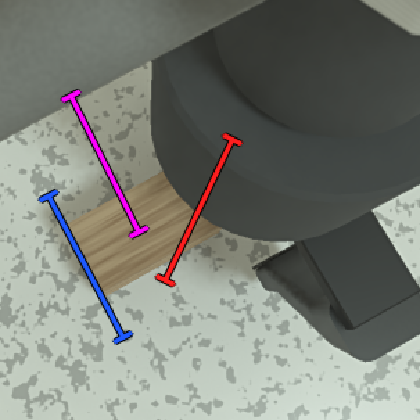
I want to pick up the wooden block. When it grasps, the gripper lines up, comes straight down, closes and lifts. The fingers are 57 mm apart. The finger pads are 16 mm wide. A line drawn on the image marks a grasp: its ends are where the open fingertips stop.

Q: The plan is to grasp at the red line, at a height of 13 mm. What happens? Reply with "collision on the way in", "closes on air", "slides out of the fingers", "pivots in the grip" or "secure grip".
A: collision on the way in
